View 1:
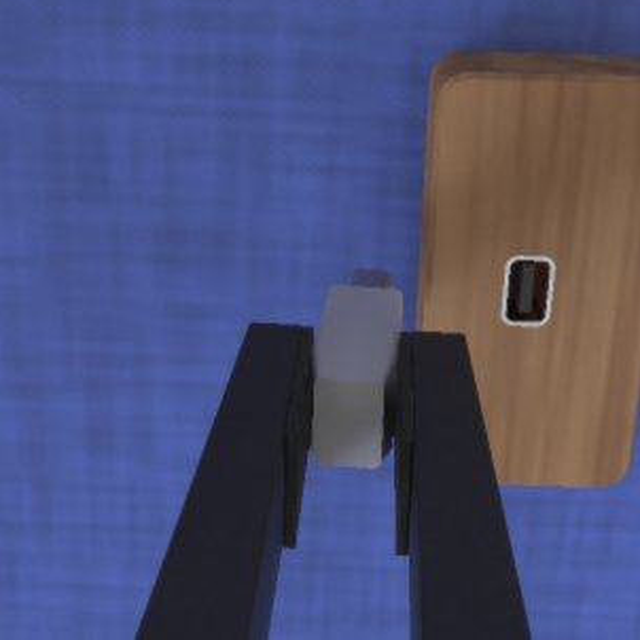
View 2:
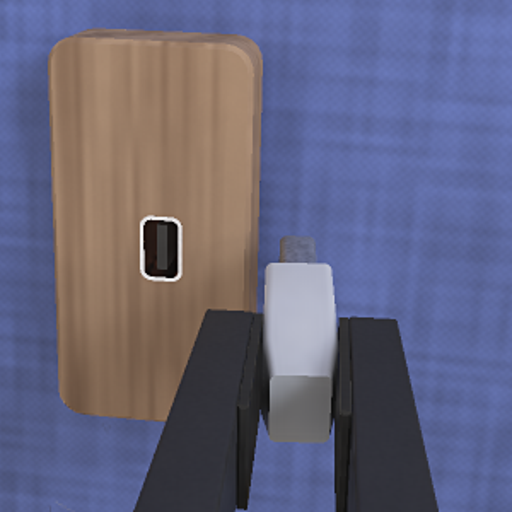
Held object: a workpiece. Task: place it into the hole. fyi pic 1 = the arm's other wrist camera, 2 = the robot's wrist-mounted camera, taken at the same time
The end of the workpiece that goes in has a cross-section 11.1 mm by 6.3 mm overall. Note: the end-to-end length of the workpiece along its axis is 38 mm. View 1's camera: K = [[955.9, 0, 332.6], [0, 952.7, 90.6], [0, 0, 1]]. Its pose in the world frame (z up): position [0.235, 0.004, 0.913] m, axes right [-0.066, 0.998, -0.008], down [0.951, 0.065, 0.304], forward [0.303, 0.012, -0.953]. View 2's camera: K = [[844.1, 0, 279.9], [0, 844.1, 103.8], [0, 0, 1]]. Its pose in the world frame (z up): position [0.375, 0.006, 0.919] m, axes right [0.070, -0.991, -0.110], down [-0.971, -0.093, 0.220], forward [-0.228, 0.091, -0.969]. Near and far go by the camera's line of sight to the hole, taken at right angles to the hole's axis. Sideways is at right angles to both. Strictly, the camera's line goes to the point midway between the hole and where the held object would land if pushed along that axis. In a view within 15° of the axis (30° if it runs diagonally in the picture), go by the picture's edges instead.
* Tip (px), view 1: (370, 301)
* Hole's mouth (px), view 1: (527, 291)
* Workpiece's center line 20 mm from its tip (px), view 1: (360, 357)
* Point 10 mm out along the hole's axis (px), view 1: (540, 324)
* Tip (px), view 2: (296, 262)
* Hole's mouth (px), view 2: (161, 249)
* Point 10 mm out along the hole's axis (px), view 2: (146, 271)
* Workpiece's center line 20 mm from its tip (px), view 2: (298, 329)
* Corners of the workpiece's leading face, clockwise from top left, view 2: (279, 234), (315, 235), (313, 289), (278, 288)
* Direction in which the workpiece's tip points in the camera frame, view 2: [0.01, -0.35, 0.94]
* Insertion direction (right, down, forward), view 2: [0.11, -0.22, 0.97]
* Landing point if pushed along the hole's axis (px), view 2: (298, 255)
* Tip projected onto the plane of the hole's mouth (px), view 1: (369, 291)
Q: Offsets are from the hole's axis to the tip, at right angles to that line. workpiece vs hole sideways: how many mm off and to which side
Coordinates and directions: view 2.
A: 23.7 mm, right
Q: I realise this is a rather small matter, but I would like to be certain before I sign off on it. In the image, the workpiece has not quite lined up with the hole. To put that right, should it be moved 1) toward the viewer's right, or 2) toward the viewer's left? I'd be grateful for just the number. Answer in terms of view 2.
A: 2
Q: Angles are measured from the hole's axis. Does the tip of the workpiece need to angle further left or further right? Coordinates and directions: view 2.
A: Further right
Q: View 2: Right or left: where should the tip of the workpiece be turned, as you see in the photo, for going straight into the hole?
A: right
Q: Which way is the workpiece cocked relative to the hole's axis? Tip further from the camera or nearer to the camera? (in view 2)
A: Nearer
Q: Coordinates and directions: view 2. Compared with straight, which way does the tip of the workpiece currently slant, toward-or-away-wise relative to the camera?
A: Toward the camera
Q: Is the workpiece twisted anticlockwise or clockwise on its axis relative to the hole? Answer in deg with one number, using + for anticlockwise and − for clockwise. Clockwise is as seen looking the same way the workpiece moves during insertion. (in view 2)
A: 0
